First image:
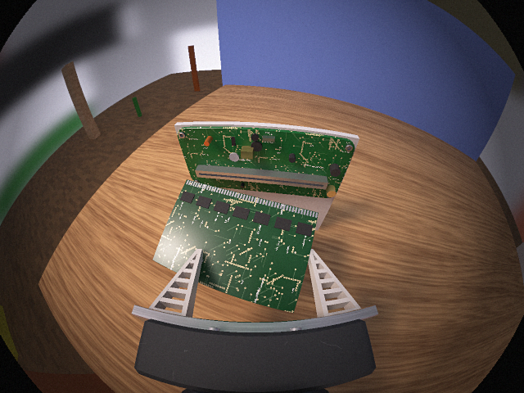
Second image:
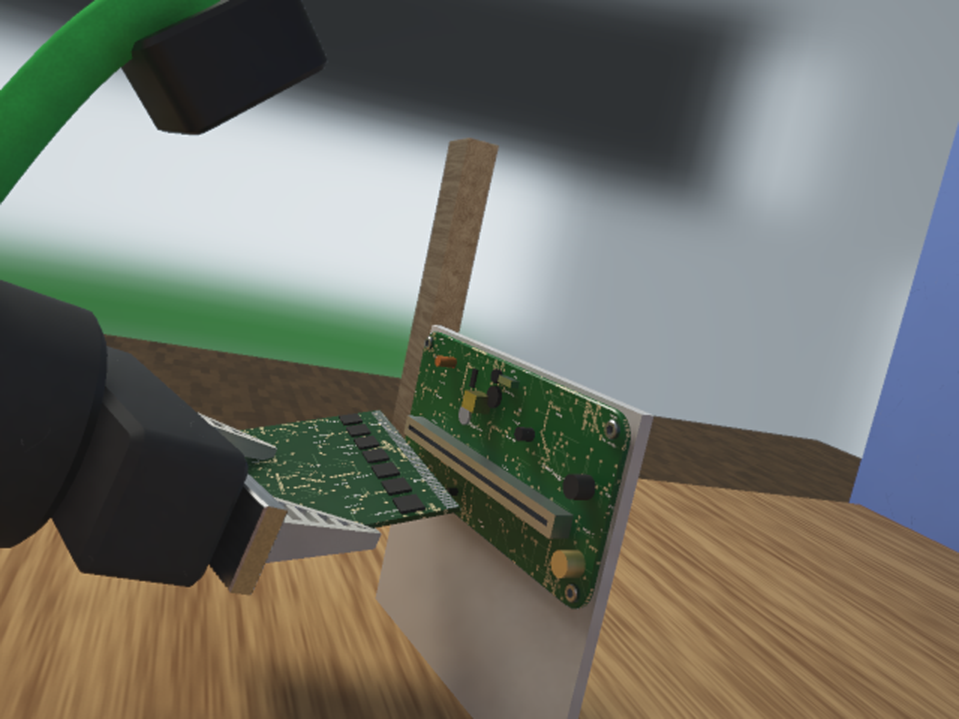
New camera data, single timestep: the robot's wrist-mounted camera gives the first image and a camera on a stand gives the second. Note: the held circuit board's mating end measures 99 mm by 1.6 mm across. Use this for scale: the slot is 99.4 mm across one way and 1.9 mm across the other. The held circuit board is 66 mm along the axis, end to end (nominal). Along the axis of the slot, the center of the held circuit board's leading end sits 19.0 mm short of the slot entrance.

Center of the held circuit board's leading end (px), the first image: (247, 195)
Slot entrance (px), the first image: (259, 179)
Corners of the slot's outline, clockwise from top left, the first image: (201, 173), (321, 184), (320, 186), (201, 175)
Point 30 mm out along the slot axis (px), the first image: (253, 211)
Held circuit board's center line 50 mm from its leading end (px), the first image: (222, 266)
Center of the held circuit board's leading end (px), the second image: (414, 452)
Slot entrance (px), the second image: (467, 467)
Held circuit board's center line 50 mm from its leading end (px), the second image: (266, 477)
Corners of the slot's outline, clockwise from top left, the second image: (411, 425), (543, 517), (542, 523), (410, 430)
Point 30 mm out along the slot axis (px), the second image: (390, 464)
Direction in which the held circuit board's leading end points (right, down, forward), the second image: [0.94, -0.12, 0.33]
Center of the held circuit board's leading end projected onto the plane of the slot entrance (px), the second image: (461, 455)
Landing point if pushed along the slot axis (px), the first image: (251, 175)

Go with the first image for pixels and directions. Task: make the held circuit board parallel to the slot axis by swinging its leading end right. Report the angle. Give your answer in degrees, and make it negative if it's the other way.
-7

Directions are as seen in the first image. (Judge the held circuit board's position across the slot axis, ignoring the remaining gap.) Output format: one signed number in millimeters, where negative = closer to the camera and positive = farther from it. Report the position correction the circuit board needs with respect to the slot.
1.7

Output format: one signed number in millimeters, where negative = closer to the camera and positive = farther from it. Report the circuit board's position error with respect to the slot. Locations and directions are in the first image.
-1.7

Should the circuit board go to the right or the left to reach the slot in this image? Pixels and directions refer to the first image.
The right

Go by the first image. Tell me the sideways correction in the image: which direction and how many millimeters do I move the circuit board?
Right, 6.4 mm

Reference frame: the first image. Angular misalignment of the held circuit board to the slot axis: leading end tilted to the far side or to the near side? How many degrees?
Near side, 17°

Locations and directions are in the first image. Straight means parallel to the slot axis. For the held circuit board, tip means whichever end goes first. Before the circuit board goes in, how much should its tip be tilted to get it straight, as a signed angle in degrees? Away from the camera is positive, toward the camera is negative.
+17°
